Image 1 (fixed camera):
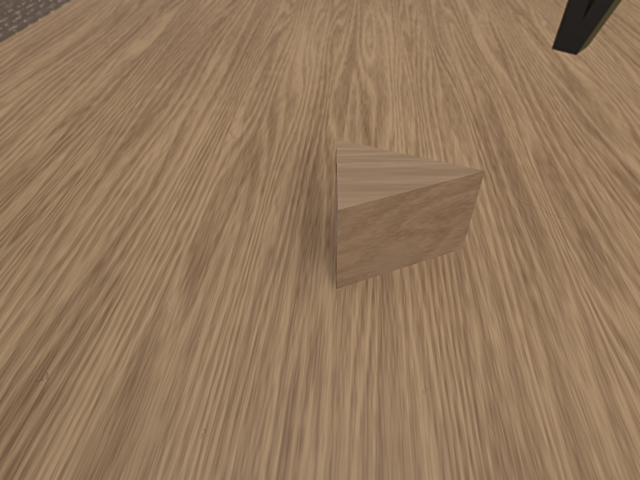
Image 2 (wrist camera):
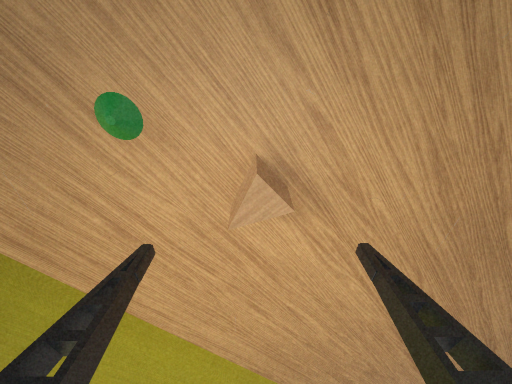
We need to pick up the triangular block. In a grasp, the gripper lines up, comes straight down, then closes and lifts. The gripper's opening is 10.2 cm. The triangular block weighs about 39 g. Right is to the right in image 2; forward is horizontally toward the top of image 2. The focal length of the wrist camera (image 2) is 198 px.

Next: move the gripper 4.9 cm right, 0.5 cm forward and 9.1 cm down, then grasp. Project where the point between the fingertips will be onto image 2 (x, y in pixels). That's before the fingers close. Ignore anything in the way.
[310, 165]

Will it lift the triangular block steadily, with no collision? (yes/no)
no

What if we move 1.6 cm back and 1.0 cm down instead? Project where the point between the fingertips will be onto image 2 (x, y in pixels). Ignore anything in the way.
[255, 254]

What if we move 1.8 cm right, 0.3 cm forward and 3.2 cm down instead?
[284, 206]

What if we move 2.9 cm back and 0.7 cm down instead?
[255, 273]

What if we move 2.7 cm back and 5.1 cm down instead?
[255, 223]

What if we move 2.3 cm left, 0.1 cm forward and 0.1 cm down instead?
[209, 246]

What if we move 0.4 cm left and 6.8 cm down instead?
[249, 183]

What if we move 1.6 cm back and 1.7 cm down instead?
[255, 245]
